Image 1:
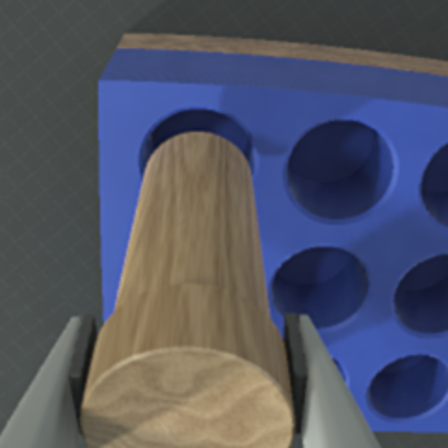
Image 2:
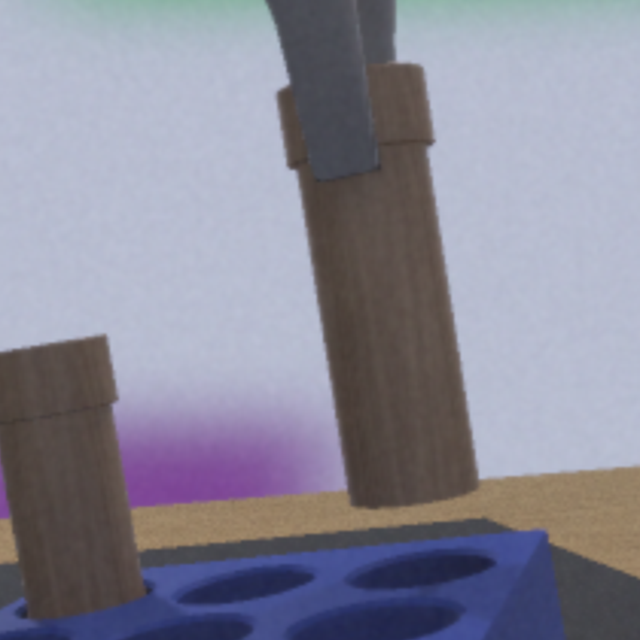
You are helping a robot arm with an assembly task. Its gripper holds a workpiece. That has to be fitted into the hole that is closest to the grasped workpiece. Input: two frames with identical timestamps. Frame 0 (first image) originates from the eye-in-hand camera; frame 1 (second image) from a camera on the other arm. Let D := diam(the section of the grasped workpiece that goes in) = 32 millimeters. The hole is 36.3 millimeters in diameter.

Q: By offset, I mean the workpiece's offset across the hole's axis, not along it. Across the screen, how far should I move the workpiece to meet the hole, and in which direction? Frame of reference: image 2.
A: 1 mm to the left
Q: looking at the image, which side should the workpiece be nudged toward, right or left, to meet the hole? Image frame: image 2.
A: left
